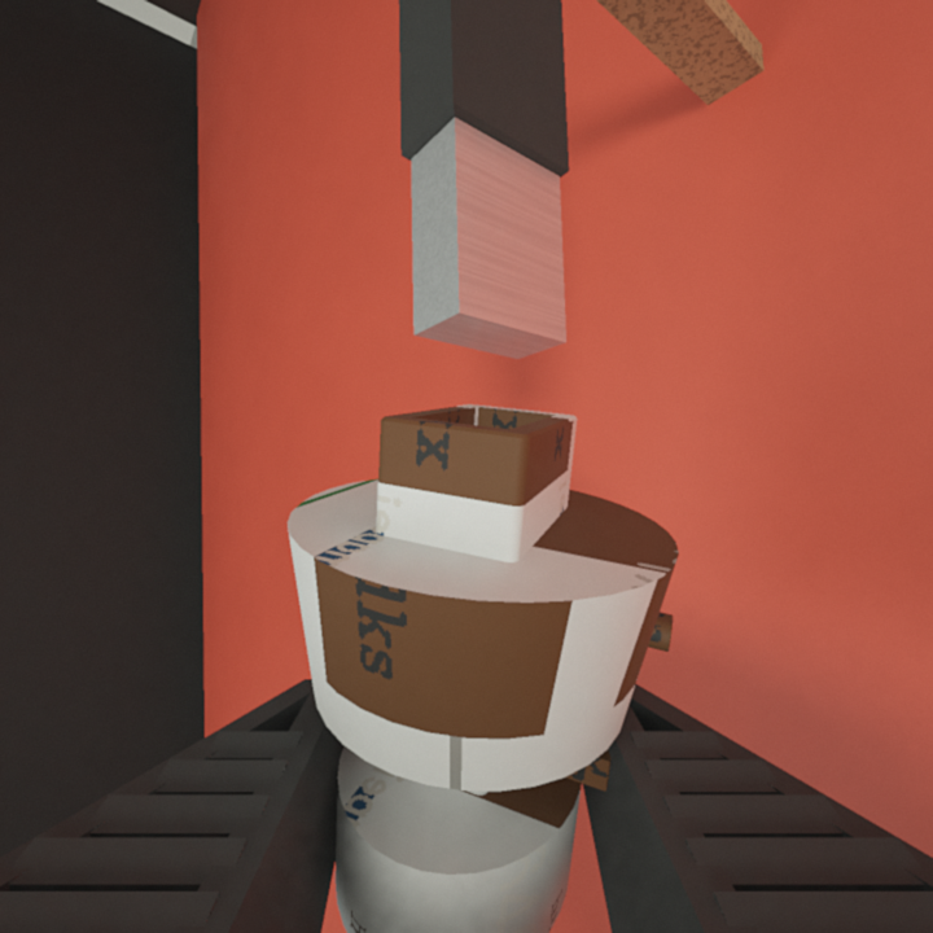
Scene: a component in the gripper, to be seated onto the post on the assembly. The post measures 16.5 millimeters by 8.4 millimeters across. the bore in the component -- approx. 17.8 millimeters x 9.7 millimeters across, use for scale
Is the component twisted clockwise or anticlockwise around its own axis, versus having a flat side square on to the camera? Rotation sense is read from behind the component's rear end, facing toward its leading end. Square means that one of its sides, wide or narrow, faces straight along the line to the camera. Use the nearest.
Anticlockwise

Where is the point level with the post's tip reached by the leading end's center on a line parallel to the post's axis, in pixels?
(488, 321)

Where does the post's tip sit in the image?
(492, 339)

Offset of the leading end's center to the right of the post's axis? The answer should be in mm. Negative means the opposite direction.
0

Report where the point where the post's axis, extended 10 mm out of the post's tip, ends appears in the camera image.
(494, 423)

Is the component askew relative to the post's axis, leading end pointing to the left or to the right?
Right

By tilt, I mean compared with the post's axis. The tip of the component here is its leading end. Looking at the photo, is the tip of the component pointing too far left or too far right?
It's pointing too far right.

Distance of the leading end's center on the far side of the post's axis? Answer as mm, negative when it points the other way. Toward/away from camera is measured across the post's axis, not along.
-6

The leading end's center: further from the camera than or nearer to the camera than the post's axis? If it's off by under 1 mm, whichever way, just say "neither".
Nearer

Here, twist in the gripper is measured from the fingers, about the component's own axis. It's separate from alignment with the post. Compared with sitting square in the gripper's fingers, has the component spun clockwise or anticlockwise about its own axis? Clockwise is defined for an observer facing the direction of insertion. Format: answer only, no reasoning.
Anticlockwise

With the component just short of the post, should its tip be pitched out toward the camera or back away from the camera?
Back away from the camera

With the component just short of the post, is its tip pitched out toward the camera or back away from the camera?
Out toward the camera

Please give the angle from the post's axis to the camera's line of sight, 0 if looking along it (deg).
71.5°

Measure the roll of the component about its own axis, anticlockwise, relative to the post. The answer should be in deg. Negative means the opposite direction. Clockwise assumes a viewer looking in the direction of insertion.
-29.3

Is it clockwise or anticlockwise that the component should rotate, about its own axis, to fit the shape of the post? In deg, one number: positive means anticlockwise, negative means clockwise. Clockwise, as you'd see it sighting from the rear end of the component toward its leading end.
+29.3

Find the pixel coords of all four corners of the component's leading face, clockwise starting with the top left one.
(376, 416), (468, 403), (579, 415), (528, 435)

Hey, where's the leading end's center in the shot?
(491, 416)

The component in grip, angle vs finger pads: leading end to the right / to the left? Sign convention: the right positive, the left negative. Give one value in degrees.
+4.1

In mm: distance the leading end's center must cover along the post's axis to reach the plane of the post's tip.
10 mm

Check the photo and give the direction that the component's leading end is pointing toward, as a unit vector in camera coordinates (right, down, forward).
[0.07, -0.98, -0.20]

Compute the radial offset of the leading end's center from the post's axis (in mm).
6 mm
